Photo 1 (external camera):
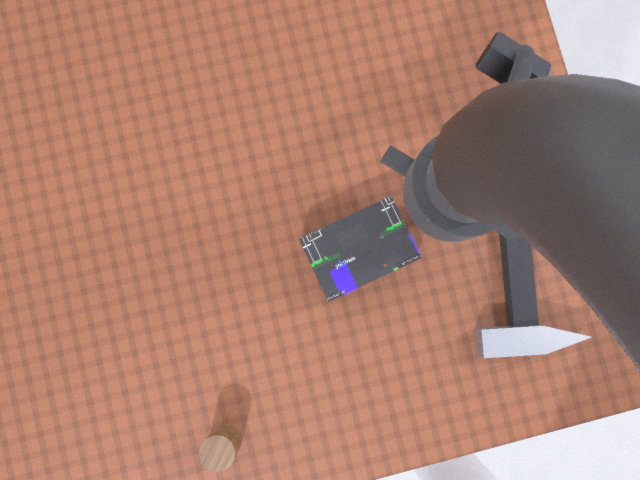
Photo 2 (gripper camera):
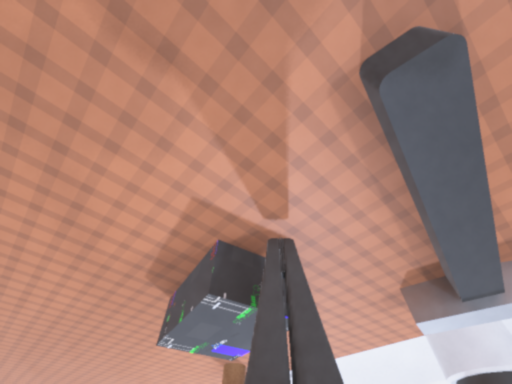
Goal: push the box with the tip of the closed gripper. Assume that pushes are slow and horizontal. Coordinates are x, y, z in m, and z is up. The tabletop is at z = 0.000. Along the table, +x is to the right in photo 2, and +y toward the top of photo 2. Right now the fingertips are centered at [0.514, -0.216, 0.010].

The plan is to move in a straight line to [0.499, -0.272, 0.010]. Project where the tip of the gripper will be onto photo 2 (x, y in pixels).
[254, 290]

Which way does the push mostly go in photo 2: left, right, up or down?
down

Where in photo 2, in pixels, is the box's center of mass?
[226, 308]

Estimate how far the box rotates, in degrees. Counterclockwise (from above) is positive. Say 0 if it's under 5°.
-10
